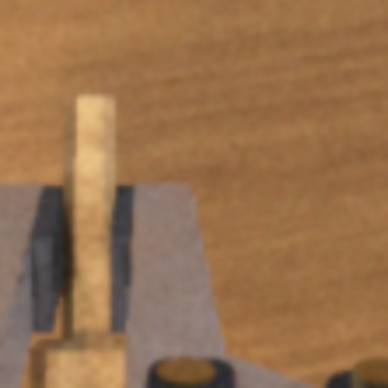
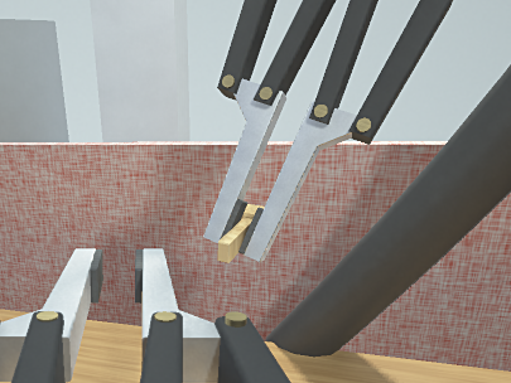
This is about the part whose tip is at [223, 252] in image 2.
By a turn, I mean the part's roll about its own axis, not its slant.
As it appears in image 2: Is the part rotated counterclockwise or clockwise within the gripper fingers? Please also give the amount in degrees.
counterclockwise, 14°
